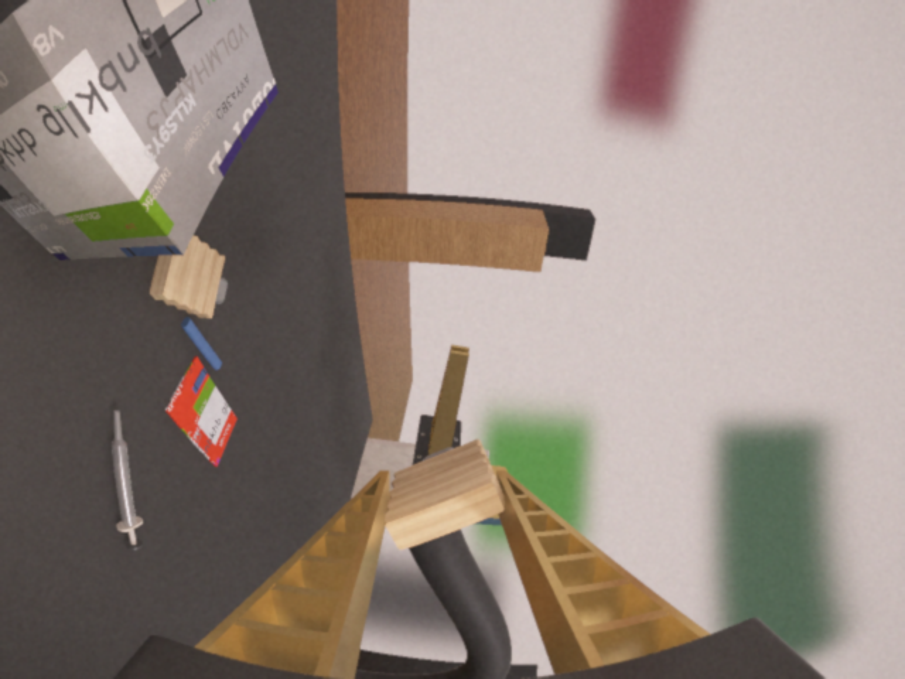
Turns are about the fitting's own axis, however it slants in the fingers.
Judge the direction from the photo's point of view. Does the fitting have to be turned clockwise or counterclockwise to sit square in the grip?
Clockwise

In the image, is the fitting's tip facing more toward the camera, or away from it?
Away

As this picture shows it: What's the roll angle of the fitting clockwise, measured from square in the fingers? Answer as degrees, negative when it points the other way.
-24.0

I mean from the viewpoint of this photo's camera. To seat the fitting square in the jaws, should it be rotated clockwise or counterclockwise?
Clockwise
